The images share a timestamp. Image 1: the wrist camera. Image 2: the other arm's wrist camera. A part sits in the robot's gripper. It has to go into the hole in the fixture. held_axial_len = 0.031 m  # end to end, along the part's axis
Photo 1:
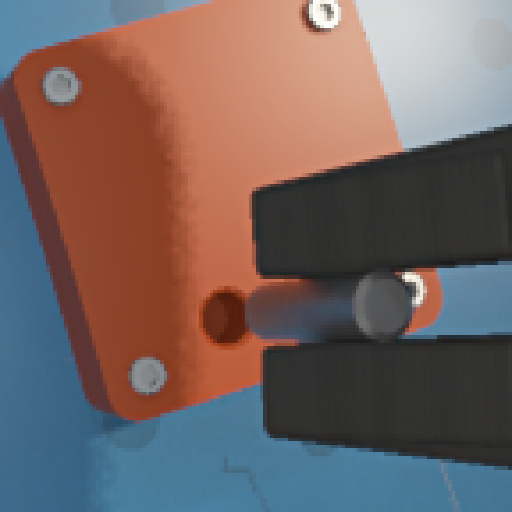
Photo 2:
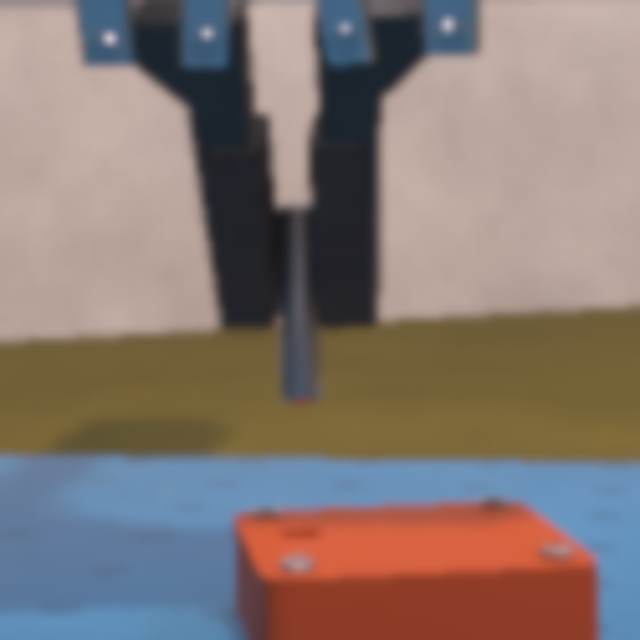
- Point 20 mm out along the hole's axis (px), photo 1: (281, 317)
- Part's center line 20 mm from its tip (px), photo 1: (338, 308)
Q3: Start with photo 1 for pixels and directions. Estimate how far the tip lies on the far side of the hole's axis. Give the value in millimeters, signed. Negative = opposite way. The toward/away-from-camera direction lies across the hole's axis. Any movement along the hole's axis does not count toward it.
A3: -1.8
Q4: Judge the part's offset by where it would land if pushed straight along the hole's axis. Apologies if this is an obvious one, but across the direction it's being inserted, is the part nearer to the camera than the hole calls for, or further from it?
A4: nearer
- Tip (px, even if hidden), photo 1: (268, 312)
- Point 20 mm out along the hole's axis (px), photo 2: (295, 406)
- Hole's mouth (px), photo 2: (299, 532)
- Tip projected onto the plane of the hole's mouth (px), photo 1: (214, 313)
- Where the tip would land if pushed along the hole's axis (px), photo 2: (305, 529)
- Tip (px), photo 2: (301, 401)
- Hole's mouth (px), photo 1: (227, 318)
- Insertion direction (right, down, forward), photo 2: [0.03, 1.00, 0.03]
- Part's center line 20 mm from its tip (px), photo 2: (298, 275)
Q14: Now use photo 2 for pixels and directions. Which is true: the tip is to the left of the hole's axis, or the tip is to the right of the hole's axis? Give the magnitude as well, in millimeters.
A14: 0.9 mm right
